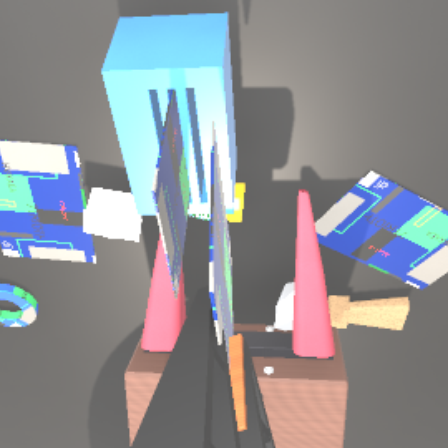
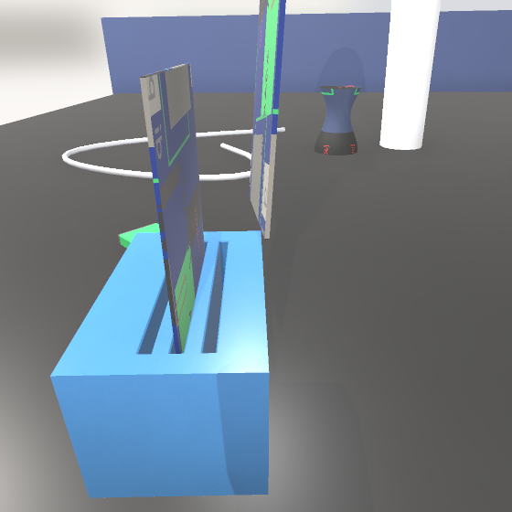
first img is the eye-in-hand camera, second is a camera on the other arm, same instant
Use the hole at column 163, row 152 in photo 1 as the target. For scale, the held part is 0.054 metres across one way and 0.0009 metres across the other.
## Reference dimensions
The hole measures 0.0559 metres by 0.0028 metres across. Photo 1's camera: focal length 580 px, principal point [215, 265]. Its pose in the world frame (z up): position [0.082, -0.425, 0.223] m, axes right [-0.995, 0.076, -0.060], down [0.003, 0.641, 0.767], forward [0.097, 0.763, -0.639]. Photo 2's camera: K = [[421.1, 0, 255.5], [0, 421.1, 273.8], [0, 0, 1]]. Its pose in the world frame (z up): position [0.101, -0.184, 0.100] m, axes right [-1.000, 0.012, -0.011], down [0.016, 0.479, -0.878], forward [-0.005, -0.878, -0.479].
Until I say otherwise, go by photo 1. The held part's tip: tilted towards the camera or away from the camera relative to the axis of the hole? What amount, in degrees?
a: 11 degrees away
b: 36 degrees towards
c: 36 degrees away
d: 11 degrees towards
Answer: a
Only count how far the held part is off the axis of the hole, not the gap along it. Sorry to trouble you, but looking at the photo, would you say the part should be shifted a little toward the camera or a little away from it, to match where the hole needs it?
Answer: away
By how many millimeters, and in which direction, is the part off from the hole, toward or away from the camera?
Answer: 3.6 mm toward the camera
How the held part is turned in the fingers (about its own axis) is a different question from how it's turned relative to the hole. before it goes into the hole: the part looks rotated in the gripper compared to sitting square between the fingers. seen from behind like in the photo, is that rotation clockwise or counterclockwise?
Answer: clockwise
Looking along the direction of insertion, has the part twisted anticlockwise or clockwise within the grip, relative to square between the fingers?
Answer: clockwise
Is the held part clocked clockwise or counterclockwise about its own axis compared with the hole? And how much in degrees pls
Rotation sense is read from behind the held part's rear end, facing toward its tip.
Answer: Counterclockwise, 3 degrees
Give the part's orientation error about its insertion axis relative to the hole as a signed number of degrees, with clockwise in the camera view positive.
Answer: -3°
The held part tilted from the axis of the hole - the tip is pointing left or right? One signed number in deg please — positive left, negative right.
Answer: 2
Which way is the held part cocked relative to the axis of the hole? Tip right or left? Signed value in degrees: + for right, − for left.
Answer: -2
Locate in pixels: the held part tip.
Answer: [221, 188]
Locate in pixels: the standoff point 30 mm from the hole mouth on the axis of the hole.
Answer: [154, 205]
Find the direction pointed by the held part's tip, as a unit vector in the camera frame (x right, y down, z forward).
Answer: [0.00, -0.63, 0.77]
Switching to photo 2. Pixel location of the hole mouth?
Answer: [167, 285]
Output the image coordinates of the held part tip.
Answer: [256, 213]
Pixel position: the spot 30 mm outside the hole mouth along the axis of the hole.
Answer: [153, 172]
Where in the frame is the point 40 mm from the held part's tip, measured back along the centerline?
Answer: [267, 23]
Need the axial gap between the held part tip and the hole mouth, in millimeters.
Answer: 20.2 mm
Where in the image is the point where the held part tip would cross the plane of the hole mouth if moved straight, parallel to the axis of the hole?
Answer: [257, 286]
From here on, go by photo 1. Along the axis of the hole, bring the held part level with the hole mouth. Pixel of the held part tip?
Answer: [224, 153]
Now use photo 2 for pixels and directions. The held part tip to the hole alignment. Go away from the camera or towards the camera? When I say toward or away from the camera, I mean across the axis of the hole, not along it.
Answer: Away
